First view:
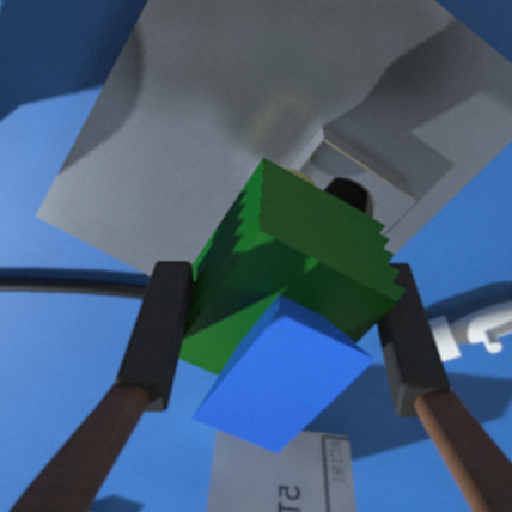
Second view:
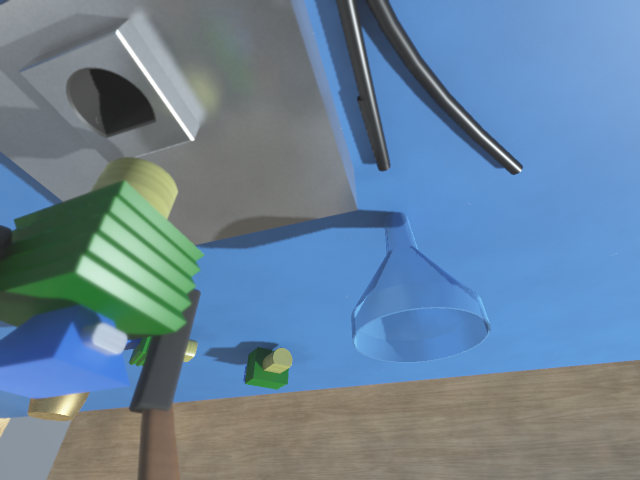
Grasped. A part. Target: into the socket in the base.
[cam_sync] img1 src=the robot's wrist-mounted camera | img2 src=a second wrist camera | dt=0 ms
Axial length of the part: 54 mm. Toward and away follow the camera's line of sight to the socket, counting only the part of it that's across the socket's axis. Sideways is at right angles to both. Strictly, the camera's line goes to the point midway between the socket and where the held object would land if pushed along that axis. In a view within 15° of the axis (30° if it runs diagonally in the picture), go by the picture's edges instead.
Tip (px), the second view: (143, 183)
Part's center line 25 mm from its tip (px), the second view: (107, 253)
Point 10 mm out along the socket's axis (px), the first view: (337, 235)
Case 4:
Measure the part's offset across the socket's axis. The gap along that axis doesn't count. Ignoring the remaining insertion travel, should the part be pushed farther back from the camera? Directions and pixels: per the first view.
Yes.
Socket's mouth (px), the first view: (334, 213)
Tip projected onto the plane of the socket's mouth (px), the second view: (155, 159)
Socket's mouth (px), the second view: (112, 109)
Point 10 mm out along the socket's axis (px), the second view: (97, 130)
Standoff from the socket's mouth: 11.3 mm
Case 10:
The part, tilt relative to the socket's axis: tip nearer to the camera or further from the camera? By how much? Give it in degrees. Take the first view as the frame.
0°
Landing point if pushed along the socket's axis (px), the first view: (280, 180)
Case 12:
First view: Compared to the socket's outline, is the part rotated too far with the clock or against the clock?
against
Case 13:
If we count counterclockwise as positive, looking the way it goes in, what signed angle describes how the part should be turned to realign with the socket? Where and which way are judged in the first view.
-3°
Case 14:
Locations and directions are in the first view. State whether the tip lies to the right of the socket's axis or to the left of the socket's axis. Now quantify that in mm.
Left, 13.1 mm
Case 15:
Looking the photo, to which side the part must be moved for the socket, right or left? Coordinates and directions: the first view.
Right
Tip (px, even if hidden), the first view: (280, 202)
